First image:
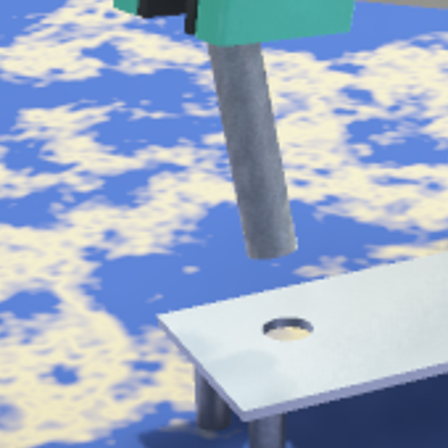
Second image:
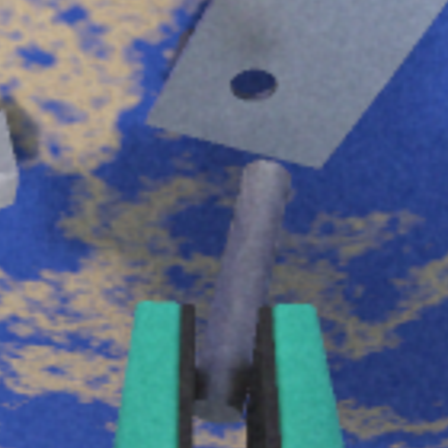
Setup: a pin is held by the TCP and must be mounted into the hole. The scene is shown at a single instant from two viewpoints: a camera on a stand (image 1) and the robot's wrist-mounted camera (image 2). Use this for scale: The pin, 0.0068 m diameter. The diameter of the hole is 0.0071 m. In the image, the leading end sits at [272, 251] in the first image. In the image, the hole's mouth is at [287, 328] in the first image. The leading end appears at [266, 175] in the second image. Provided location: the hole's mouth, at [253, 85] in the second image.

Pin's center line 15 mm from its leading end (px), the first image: [251, 141]
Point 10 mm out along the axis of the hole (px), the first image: [285, 263]
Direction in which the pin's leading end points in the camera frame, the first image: [0.14, 0.90, 0.41]
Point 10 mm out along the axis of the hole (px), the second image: [255, 137]
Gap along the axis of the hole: 13.8 mm
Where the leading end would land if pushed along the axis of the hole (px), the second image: [263, 103]
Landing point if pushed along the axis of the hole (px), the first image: [275, 343]
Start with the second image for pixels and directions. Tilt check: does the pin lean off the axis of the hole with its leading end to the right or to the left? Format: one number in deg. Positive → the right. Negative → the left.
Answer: 12
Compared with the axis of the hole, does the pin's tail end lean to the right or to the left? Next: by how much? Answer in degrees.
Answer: 12° left
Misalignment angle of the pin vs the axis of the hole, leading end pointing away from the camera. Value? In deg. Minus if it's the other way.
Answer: 1
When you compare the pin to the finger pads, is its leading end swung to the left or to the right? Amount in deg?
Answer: 12° right
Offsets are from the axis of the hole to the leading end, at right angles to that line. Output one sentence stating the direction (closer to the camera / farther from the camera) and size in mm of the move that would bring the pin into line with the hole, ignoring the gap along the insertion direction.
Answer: Move it 4.2 mm closer to the camera.
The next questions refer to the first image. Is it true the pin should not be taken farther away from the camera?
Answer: No
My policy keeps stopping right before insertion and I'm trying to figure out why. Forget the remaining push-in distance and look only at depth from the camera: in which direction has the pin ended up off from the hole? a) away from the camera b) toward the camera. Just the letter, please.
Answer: b
